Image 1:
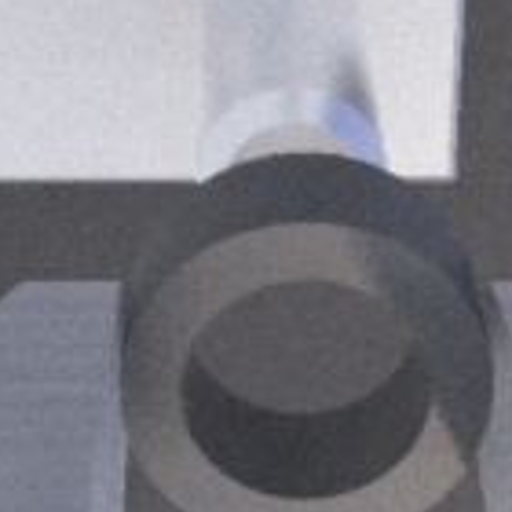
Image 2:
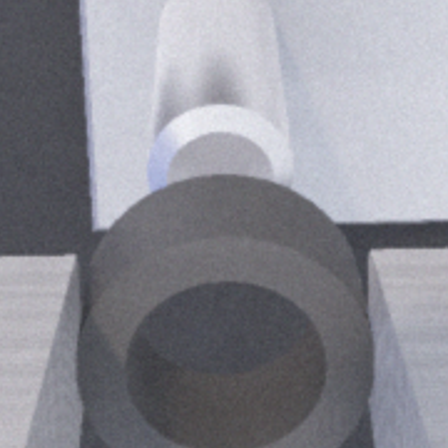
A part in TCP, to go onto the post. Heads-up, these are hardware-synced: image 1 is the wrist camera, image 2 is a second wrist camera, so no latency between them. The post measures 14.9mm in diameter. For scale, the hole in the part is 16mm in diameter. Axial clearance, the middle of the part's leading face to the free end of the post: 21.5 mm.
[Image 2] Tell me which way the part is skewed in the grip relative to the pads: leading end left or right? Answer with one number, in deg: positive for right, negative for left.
-1
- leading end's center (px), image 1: (302,311)
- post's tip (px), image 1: (293,188)
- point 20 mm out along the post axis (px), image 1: (301,308)
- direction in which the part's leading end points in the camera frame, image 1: [0.01, -0.50, 0.87]
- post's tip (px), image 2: (220,180)
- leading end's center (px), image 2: (223,296)
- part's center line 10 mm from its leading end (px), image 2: (225,361)
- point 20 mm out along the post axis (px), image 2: (222,282)
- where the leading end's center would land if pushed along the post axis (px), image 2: (220,185)
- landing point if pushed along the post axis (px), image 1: (293,182)
